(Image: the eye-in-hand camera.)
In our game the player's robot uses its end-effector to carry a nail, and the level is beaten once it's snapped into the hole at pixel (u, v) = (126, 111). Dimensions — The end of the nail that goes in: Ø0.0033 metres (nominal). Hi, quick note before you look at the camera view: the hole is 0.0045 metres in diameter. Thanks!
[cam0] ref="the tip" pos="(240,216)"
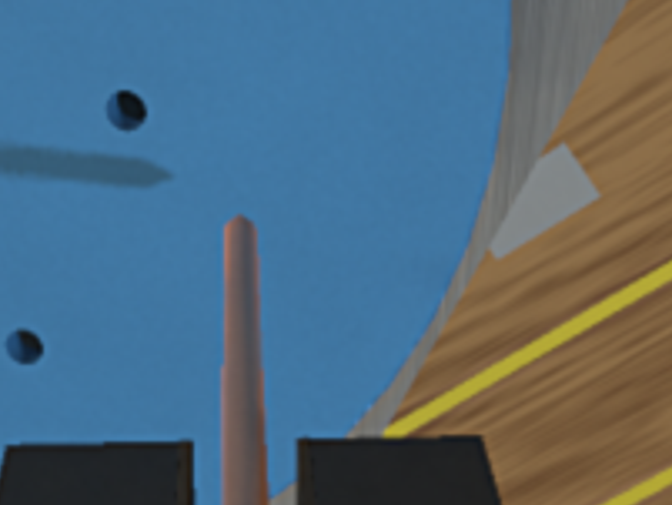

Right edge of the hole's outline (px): (146,112)
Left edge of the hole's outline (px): (105,110)
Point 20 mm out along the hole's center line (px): (76,167)
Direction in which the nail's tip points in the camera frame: [-0.02, -0.44, 0.90]
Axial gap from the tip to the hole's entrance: 10.2 mm
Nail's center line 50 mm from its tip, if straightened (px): (121,430)
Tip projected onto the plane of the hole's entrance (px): (257,184)
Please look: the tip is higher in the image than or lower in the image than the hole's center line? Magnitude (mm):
Lower, 7.5 mm
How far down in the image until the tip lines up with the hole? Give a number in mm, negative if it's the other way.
-7.5
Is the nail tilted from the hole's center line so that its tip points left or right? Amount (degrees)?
Left, 10.9 deg
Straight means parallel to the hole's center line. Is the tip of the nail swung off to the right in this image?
No.
